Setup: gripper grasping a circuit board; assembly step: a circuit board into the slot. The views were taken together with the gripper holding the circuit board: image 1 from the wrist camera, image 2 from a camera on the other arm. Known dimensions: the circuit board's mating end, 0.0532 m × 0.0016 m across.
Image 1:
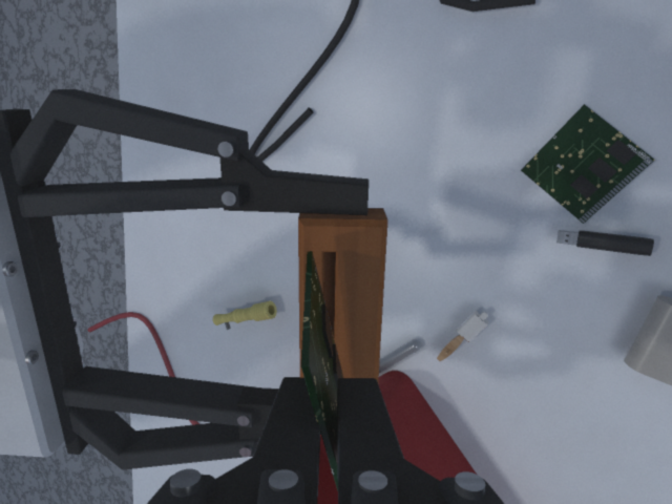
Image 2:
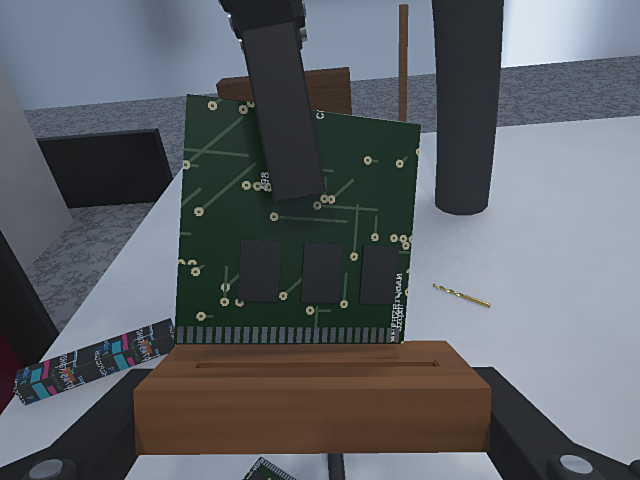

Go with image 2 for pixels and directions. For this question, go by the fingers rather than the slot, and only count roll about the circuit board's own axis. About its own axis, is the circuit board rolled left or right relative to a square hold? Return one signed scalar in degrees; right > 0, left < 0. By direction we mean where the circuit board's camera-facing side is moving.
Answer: 13

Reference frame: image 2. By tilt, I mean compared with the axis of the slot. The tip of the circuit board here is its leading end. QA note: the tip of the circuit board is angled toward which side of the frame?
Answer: Left

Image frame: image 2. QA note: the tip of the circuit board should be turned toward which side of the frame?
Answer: Right

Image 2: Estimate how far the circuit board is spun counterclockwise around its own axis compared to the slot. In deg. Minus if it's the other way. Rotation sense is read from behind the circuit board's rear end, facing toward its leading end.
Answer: 13

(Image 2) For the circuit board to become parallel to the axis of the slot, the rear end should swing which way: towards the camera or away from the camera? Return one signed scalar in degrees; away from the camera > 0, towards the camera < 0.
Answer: -2

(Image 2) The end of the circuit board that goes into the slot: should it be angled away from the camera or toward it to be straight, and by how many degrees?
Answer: Away from the camera, 2°

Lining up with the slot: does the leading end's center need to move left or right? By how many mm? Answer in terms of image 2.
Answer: Right, 4.8 mm

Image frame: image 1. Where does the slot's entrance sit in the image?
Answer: x=328, y=330

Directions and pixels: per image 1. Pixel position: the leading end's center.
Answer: x=328, y=325

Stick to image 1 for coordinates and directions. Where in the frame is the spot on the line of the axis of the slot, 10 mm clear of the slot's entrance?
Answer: x=328, y=347

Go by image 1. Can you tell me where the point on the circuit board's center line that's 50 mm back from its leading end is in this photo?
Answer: x=333, y=453

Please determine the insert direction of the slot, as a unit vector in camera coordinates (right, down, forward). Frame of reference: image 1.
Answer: [0.00, -0.35, 0.94]

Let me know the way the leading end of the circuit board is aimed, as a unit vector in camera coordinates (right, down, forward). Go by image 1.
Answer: [-0.04, -0.41, 0.91]

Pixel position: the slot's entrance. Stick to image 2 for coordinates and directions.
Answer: x=316, y=363

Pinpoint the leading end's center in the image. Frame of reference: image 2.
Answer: x=295, y=343

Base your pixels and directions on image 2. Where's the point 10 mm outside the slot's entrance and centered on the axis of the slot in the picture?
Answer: x=316, y=320

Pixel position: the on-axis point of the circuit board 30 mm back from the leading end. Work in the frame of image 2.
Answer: x=304, y=213

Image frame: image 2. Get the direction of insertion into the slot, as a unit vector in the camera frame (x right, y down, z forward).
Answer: [0.00, 1.00, 0.09]

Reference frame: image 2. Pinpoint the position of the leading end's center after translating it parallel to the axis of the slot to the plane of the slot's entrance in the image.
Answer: x=295, y=363

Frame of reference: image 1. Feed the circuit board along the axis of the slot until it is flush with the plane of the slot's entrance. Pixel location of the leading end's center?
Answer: x=328, y=318

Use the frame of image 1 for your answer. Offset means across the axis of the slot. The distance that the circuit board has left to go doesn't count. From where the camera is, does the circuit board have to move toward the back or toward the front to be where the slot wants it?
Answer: back

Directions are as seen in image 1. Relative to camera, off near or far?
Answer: Near
